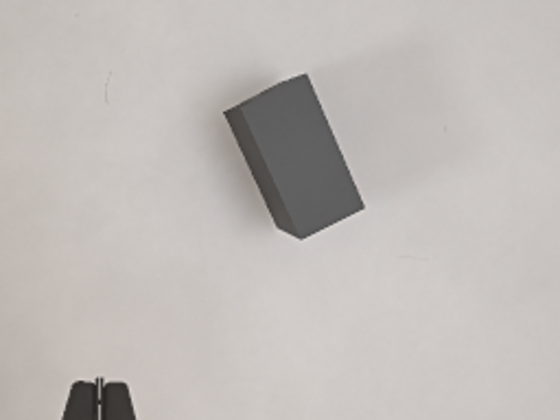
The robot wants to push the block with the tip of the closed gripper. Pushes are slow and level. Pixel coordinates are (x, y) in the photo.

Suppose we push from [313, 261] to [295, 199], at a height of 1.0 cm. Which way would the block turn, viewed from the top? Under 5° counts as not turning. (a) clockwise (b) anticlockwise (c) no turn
c

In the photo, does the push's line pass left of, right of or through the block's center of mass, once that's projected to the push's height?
Through it

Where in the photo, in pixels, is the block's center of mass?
[290, 157]

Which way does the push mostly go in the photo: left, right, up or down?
up
